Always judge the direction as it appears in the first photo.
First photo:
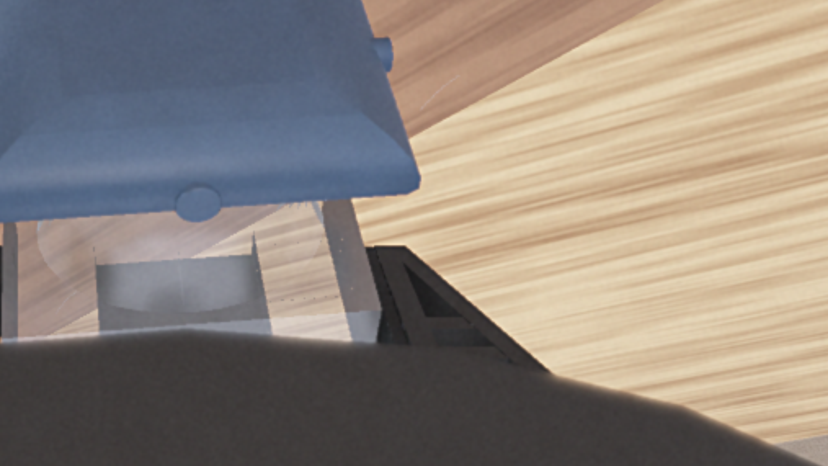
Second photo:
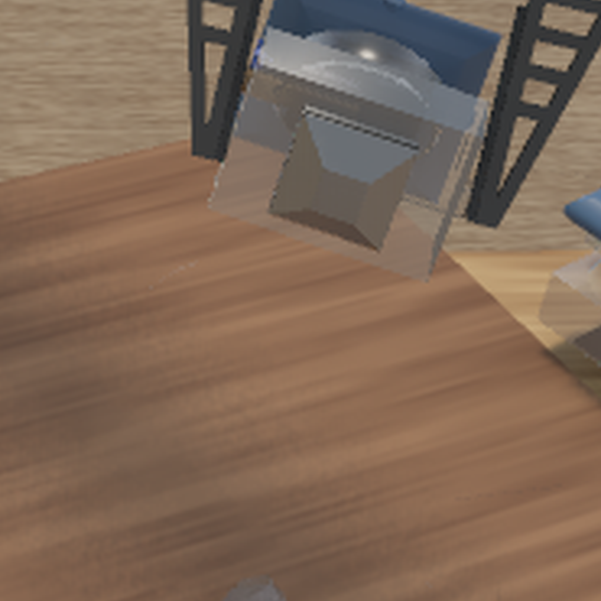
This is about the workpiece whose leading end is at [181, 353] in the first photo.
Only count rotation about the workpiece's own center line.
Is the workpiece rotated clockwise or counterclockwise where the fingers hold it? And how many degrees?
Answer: 6° counterclockwise

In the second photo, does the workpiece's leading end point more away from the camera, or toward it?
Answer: Toward
